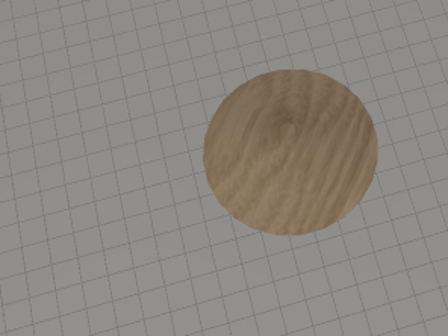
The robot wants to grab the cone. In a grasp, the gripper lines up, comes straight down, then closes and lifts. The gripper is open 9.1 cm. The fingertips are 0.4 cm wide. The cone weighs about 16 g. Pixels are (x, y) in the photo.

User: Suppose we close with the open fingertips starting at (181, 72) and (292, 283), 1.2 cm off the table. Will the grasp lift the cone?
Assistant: No.
